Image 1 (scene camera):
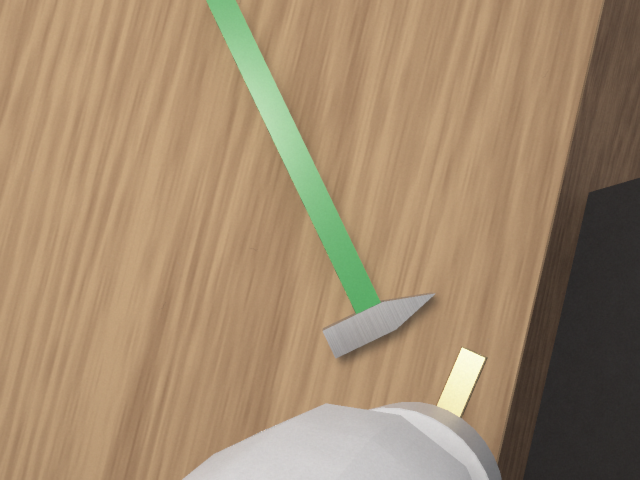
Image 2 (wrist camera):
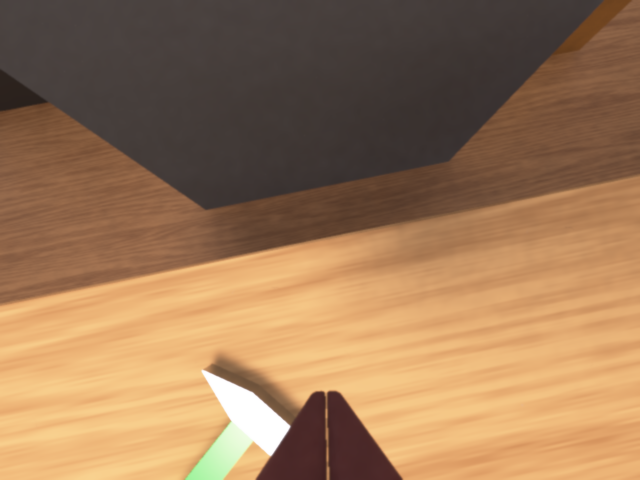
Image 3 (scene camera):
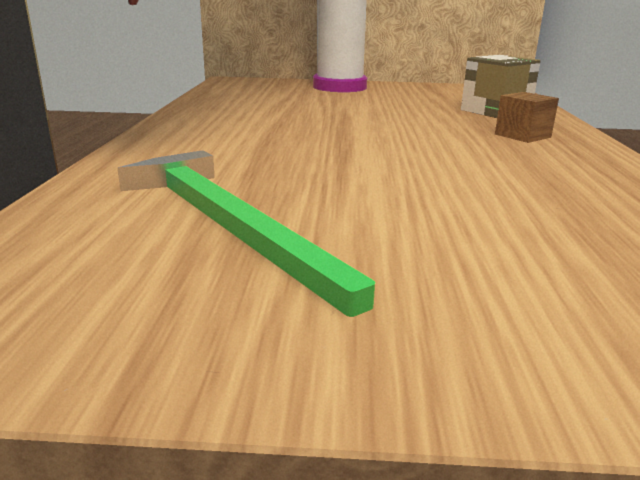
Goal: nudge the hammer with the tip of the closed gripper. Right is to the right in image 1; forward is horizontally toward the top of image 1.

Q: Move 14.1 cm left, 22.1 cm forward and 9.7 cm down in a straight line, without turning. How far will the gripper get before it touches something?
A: All the way
